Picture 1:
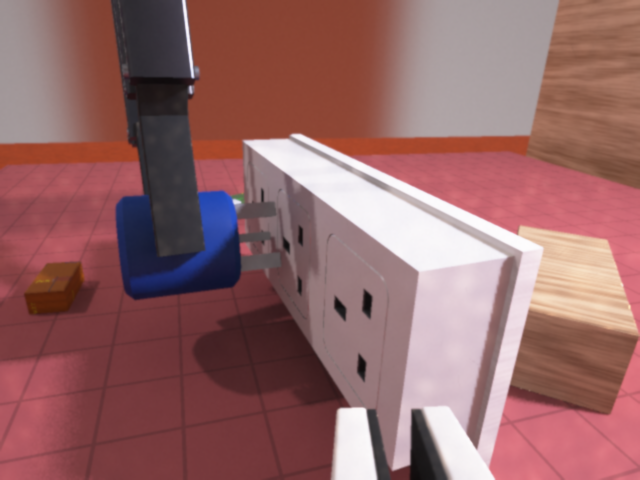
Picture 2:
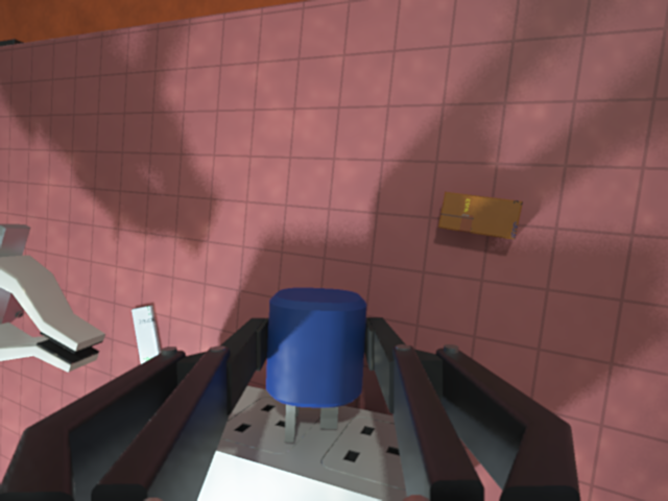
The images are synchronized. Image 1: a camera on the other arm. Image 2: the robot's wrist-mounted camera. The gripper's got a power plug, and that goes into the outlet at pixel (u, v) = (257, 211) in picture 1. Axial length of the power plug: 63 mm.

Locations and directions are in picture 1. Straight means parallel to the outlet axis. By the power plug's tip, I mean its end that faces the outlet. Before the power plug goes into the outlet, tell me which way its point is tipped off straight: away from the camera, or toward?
Toward
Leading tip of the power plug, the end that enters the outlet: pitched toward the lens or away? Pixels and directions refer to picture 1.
Toward the lens
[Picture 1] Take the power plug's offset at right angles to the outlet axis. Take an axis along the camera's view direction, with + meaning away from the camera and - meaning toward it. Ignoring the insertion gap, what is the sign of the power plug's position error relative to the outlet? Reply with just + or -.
-
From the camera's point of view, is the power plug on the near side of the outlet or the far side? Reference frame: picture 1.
The near side.
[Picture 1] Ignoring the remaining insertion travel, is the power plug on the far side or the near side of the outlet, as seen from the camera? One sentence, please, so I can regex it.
It is on the near side.
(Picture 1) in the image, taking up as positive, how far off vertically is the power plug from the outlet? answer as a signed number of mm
-12.0 mm
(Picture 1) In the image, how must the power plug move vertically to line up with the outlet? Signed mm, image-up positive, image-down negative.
+12.0 mm
